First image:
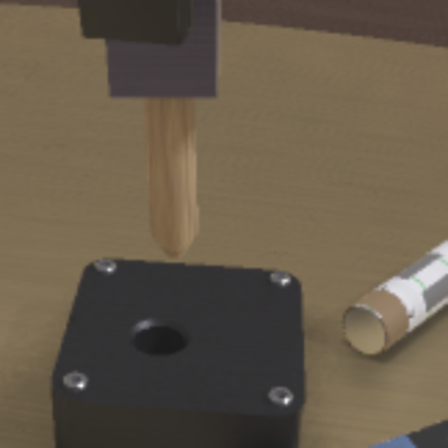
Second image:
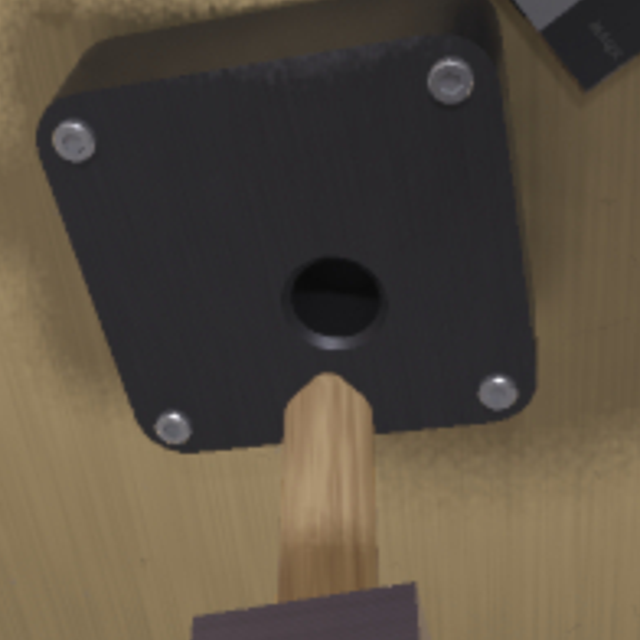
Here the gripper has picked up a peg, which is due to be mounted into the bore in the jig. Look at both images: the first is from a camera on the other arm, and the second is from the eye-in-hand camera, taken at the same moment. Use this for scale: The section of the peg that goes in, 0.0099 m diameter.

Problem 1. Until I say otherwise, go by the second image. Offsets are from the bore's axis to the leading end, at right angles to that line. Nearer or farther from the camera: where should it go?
farther
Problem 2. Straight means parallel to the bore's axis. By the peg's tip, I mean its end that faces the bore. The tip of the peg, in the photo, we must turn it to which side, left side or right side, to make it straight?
right
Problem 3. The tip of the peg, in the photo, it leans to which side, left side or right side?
left
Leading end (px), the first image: (175, 253)
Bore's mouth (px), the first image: (159, 336)
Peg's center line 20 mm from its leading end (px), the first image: (171, 173)
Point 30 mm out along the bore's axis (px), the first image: (162, 221)
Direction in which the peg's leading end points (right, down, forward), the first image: [0.01, 0.76, 0.65]
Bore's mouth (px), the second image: (334, 304)
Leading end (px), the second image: (328, 387)
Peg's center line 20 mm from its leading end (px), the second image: (328, 504)
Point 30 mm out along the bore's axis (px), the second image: (307, 443)
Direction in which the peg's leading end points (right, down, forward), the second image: [0.00, -0.66, 0.75]
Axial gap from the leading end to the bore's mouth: 23.9 mm
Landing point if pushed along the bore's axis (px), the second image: (348, 281)
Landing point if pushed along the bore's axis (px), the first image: (172, 344)
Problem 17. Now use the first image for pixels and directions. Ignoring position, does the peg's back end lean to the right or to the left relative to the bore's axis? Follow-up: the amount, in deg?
4 degrees left
